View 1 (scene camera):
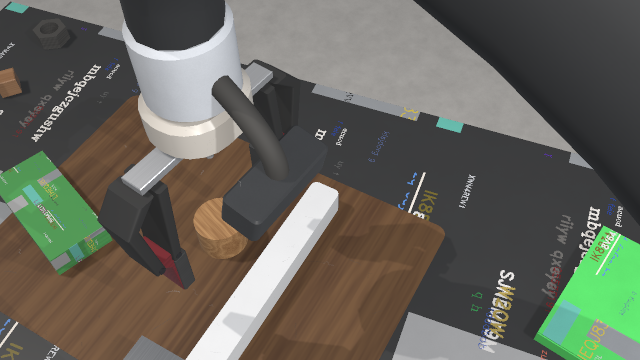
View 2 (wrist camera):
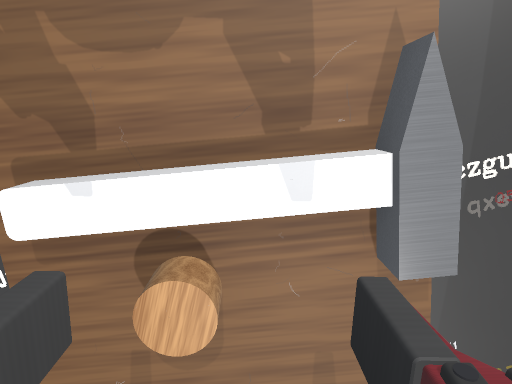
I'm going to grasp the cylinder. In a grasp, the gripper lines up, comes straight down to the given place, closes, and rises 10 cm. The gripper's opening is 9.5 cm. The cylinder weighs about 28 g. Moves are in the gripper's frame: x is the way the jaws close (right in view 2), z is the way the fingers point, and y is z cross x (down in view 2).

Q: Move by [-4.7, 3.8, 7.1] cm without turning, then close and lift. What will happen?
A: It's held firmly, and lifts cleanly.

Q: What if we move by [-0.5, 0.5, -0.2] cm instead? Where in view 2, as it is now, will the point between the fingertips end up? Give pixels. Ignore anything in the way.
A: [197, 325]

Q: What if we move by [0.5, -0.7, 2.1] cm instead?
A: [232, 264]

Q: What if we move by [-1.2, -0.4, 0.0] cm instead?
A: [176, 300]

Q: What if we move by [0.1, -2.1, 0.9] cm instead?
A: [220, 241]

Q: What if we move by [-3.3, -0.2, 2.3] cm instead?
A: [136, 271]

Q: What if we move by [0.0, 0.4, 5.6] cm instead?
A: [224, 254]

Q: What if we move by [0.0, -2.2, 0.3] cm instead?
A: [214, 245]
